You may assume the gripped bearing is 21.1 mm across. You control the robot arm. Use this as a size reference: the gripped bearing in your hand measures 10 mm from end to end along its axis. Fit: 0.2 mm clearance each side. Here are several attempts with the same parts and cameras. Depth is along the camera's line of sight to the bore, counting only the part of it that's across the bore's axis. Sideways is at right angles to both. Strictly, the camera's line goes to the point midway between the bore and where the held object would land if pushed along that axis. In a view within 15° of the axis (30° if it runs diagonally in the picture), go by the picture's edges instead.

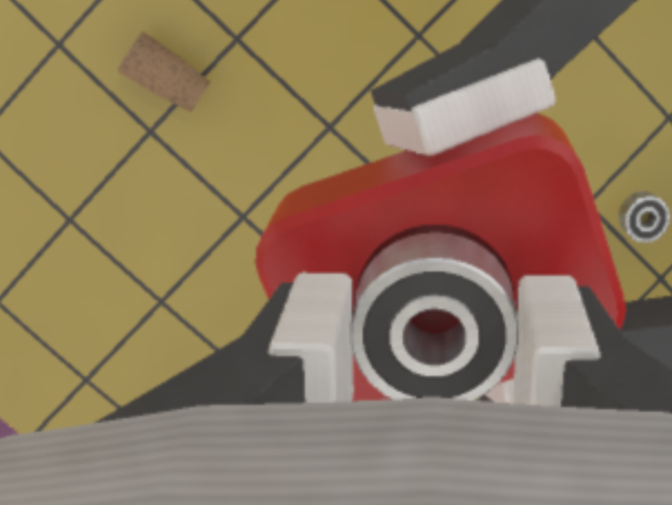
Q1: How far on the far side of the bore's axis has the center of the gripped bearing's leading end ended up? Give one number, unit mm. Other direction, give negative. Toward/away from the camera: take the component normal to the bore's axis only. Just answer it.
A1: 0.0
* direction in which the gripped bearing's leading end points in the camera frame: [0.06, -0.21, 0.98]

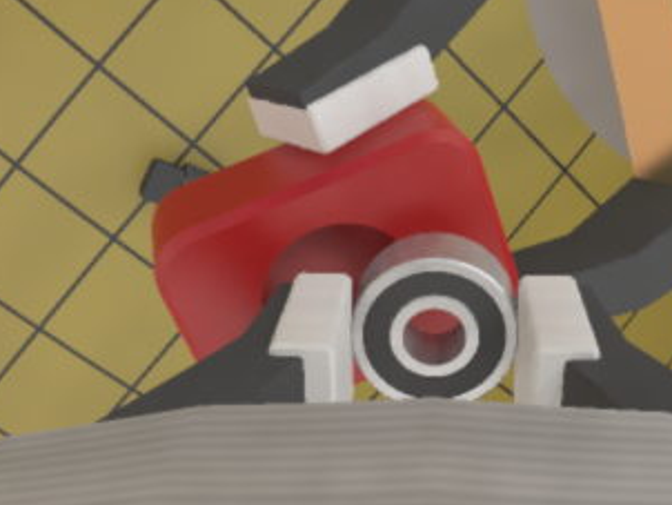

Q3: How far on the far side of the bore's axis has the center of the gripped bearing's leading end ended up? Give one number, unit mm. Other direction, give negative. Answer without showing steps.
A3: 4.7
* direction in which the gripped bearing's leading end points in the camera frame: [0.06, -0.21, 0.98]

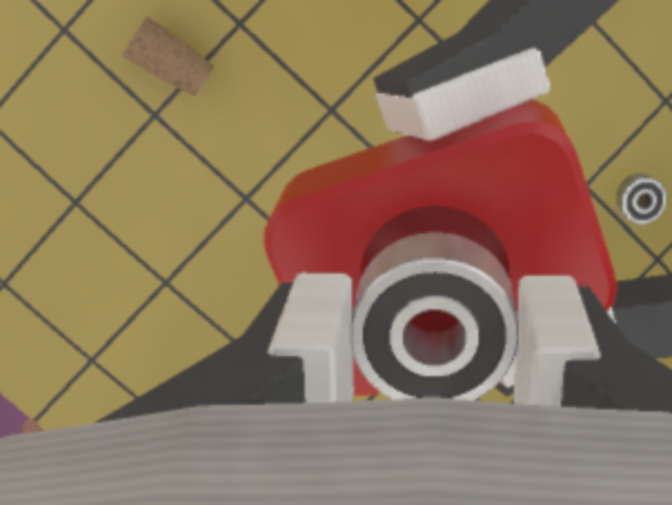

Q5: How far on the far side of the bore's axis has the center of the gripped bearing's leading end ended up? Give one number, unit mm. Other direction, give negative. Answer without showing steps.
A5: 0.1
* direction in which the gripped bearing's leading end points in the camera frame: [0.06, -0.22, 0.97]

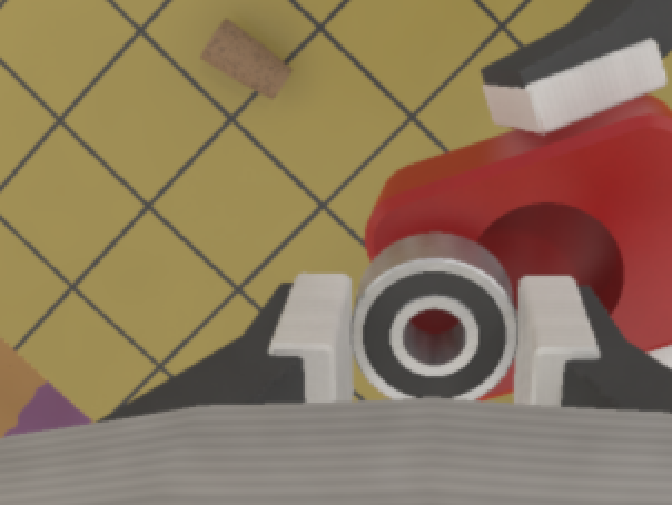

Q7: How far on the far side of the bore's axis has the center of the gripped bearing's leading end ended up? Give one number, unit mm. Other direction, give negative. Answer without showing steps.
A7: 3.5
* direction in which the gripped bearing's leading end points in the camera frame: [0.06, -0.21, 0.98]

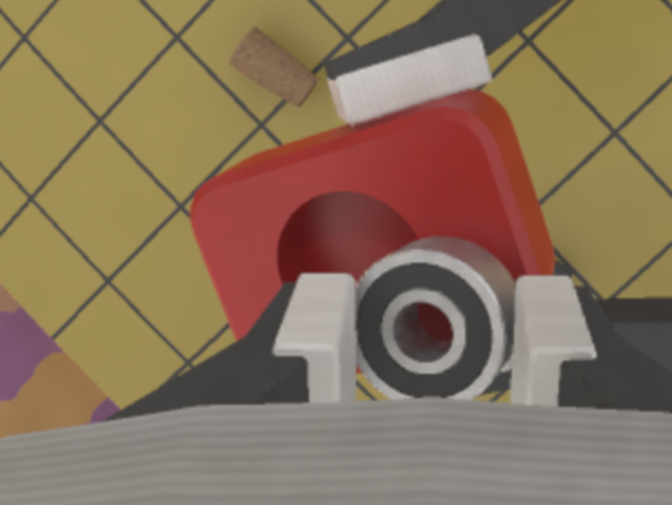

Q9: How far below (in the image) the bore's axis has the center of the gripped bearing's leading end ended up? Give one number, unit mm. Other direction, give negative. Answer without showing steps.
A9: 4.7
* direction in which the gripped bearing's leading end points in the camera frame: [0.36, -0.05, 0.93]

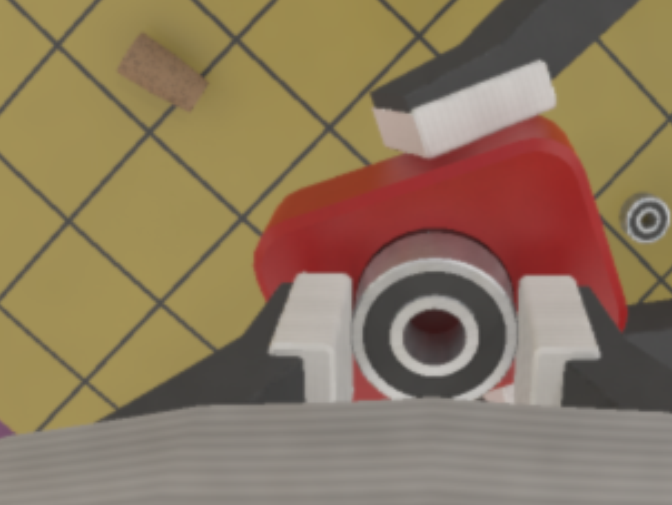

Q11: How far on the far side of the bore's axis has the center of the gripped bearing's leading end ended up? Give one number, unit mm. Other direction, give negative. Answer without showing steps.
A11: 0.0
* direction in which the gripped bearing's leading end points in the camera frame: [0.06, -0.21, 0.98]

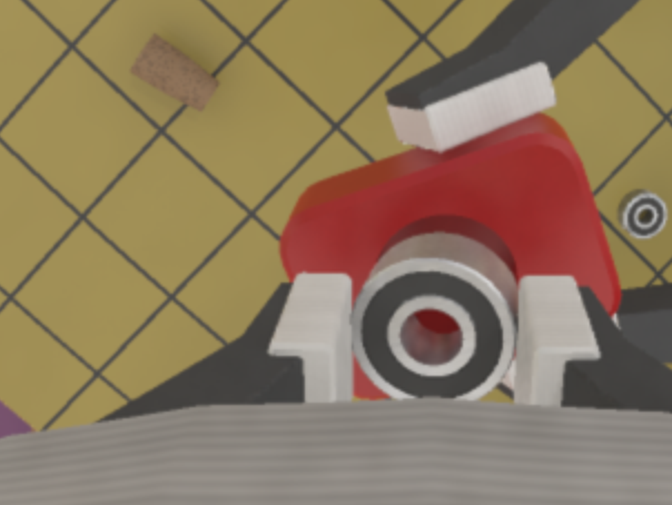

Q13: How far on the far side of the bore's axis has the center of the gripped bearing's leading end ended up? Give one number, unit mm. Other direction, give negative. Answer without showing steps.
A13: -2.3
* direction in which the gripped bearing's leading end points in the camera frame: [0.20, -0.21, 0.96]

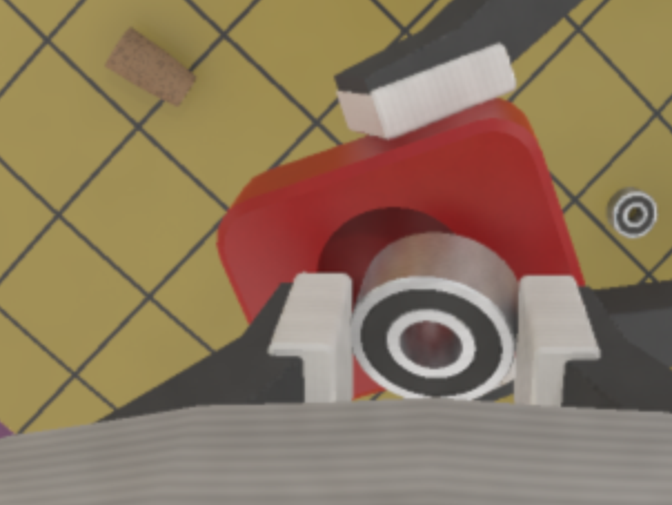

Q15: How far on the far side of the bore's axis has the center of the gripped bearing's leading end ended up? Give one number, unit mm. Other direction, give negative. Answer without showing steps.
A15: 0.2
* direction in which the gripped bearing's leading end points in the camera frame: [0.20, -0.45, 0.87]
